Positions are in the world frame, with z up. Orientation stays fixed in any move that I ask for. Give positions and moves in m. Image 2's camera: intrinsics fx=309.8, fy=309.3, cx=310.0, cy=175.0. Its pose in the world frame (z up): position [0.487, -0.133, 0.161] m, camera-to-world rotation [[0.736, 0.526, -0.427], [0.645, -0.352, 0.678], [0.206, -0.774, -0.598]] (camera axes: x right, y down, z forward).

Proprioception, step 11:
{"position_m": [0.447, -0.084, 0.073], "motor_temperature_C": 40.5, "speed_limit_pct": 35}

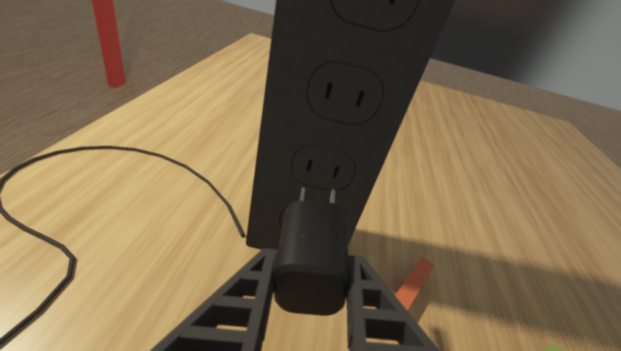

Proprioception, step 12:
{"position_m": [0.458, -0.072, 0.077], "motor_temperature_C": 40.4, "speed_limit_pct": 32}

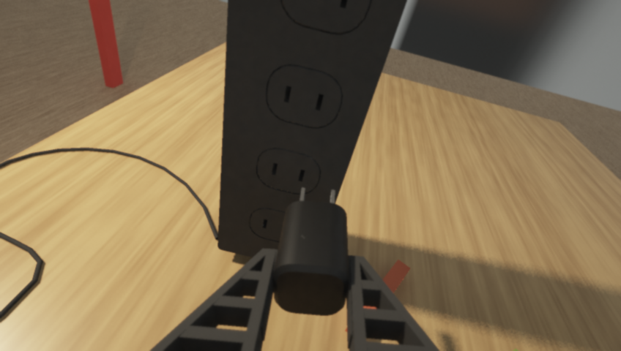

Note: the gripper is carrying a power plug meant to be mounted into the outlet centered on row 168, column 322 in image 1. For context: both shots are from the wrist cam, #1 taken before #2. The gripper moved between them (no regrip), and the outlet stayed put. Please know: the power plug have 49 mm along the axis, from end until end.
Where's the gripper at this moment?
[0.458, -0.072, 0.077]

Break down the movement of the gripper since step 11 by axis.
[0.011, 0.012, 0.004]
